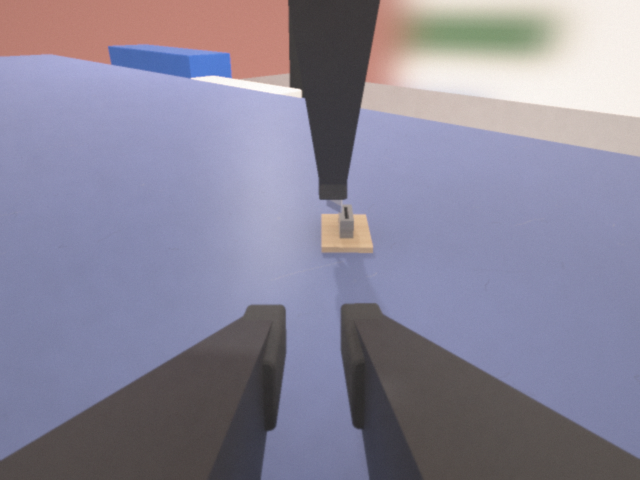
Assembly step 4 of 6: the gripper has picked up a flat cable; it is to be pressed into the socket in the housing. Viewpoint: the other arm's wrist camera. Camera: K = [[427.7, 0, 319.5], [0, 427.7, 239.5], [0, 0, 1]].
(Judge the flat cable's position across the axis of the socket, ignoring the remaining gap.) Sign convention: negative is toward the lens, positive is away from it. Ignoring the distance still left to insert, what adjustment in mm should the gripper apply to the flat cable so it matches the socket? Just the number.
2

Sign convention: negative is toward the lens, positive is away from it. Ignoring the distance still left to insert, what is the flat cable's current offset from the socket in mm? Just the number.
-2

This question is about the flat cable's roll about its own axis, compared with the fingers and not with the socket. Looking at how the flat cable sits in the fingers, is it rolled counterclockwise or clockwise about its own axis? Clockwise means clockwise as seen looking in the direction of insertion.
Counterclockwise

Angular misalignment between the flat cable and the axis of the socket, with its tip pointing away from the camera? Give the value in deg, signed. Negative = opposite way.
-7

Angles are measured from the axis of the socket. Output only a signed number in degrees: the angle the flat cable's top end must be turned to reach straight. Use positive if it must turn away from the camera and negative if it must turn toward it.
-7

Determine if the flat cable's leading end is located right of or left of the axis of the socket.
Left

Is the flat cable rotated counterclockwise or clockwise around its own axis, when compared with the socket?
Counterclockwise

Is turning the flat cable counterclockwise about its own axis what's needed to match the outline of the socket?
No

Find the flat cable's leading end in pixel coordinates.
(334, 209)

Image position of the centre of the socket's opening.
(346, 212)

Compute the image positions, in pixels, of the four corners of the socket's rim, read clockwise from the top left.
(343, 206), (347, 206), (348, 218), (345, 218)

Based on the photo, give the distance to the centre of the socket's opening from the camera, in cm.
23.4 cm

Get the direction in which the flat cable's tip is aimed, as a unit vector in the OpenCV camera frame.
[-0.02, 0.93, 0.36]

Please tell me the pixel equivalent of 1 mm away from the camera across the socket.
0.8

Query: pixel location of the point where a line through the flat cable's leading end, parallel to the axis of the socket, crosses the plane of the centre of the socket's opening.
(333, 213)
